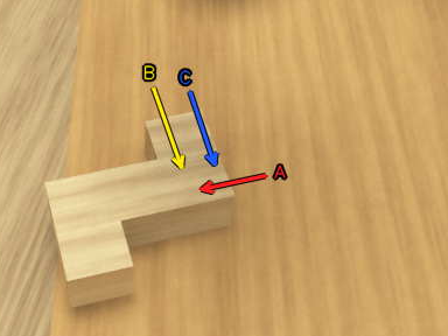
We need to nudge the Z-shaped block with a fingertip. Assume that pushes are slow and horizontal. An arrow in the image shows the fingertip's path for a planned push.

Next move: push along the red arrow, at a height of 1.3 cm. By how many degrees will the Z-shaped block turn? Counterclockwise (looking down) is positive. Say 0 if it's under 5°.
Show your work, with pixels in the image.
The push goes from [264, 175] to [202, 189].
In the image, it goes mostly left.
The center of mass is at [139, 204].
The push's line passes through the center of mass.
Pushing left, through the center of mass, slides it with almost no turn.
Answer: 0
